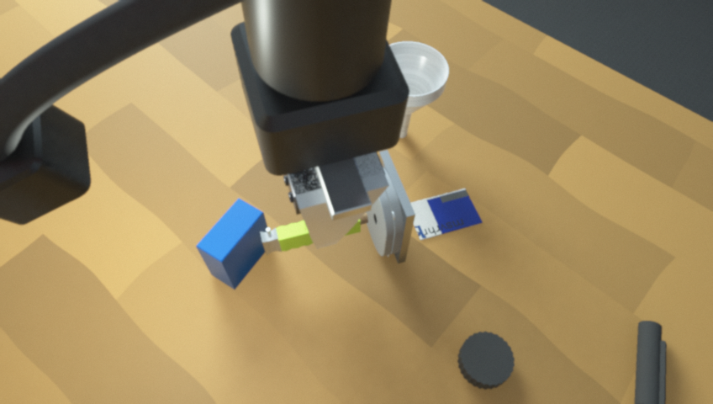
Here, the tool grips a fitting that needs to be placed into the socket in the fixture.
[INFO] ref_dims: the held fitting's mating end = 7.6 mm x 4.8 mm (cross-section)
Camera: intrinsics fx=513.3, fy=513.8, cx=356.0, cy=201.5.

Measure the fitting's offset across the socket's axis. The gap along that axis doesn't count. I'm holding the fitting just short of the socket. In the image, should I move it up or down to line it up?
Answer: down
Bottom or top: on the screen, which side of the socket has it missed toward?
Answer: top
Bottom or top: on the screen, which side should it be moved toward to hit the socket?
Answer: bottom
